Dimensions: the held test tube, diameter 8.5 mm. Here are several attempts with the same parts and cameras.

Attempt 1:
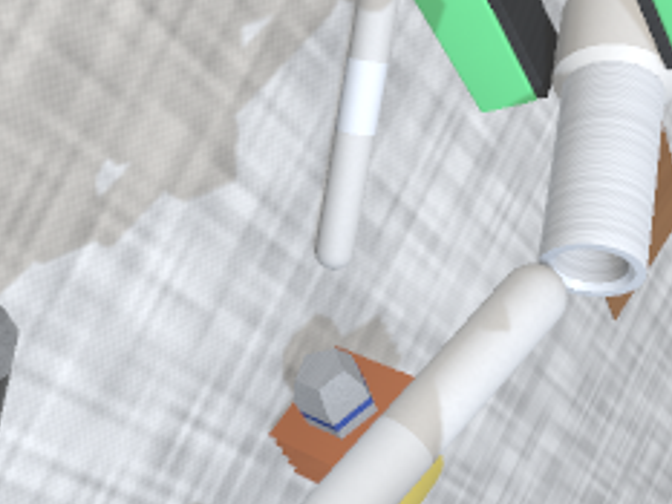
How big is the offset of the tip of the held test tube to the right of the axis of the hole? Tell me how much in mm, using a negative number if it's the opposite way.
-4.6

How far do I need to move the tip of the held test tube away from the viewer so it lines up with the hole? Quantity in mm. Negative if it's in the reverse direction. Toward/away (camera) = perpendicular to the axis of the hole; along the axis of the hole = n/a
-0.6

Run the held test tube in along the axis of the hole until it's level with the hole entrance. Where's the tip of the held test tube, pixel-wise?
(553, 269)

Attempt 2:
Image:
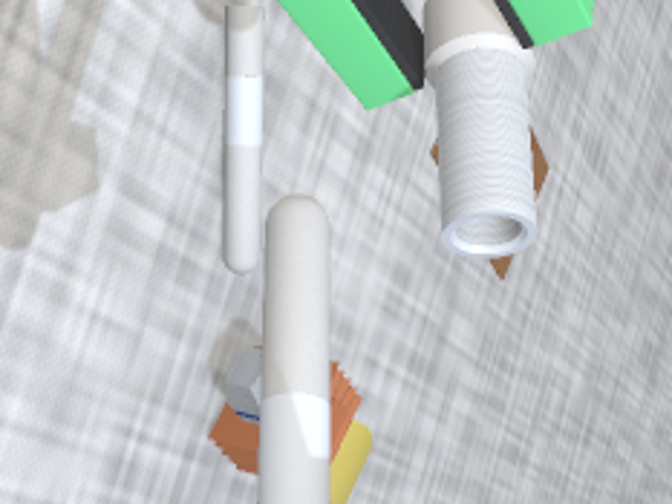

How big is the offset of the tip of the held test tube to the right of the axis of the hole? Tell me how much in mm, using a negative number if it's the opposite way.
-25.8

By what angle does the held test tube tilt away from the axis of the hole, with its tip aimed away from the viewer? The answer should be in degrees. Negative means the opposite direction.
0

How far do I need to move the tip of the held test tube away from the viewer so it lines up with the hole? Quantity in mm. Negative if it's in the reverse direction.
15.4

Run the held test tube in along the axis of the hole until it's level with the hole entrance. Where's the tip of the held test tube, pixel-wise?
(298, 184)
